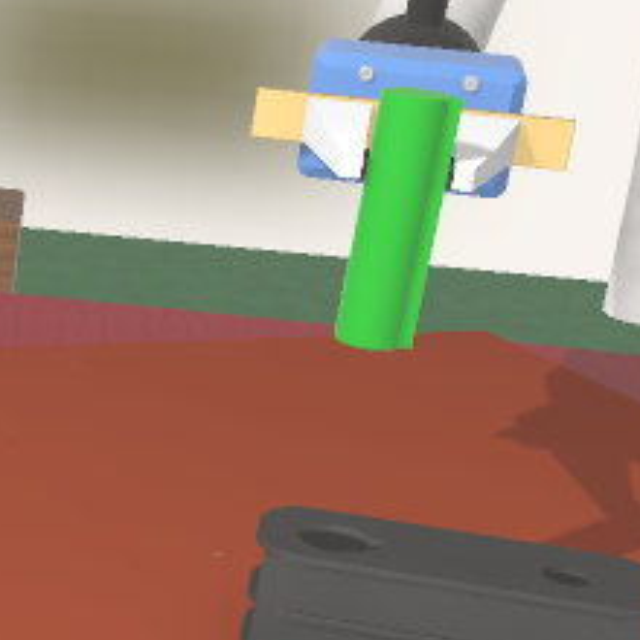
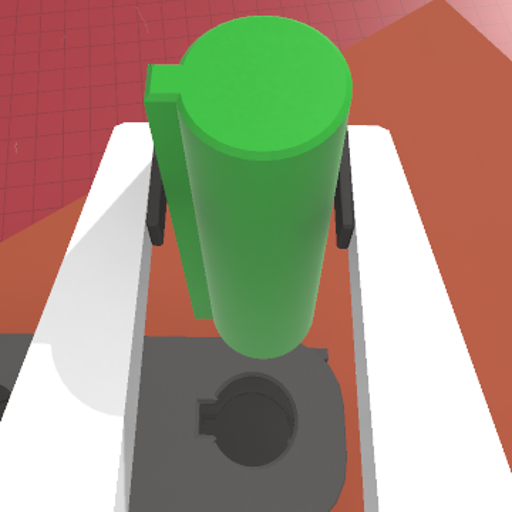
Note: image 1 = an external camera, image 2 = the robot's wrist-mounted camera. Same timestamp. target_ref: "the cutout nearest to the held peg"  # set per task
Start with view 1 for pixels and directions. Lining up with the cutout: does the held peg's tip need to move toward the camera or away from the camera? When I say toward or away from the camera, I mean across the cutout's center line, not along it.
Away
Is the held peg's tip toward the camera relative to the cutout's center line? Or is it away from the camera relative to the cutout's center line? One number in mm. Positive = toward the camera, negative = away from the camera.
8
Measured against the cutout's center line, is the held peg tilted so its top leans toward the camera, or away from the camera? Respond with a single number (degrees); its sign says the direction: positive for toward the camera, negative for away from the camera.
1
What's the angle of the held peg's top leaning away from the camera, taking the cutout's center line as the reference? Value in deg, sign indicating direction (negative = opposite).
-1
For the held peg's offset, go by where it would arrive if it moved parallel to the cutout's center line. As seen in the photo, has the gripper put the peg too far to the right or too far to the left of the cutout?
It has put it too far to the left.
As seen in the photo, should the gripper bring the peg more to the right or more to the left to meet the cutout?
It should bring it more to the right.
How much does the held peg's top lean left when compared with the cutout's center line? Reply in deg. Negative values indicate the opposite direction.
-1
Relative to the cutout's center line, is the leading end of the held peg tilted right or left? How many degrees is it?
1° left
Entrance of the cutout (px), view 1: [335, 538]
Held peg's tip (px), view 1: [366, 341]
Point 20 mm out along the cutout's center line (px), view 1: [345, 482]
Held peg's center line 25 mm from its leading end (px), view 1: [382, 264]
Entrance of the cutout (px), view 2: [252, 419]
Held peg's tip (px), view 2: [262, 307]
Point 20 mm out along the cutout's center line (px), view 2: [253, 403]
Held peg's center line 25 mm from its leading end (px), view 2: [262, 259]
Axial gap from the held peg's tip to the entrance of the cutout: 70 mm
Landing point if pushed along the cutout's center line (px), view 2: [257, 388]
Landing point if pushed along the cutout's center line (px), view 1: [330, 546]
